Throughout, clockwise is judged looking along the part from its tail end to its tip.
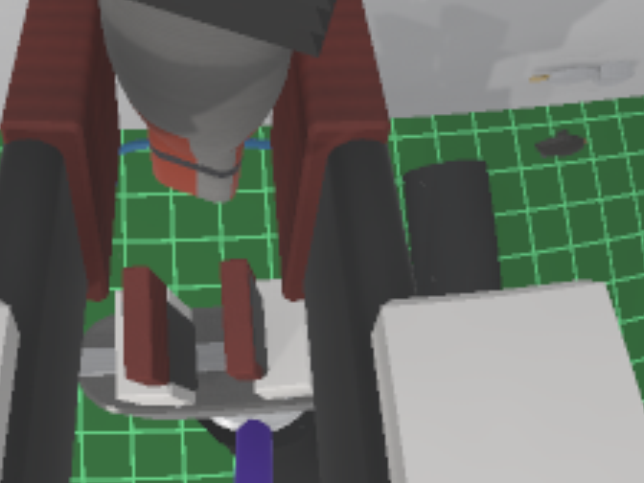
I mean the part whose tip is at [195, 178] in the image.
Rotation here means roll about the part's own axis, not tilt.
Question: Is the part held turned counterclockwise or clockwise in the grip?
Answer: clockwise
